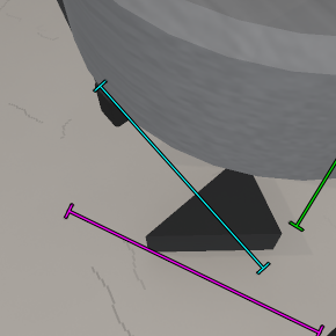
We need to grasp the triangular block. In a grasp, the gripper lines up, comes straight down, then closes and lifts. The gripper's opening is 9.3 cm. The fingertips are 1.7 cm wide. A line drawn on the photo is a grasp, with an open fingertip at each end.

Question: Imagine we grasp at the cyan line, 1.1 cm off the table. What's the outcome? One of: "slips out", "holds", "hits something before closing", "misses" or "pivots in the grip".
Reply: holds
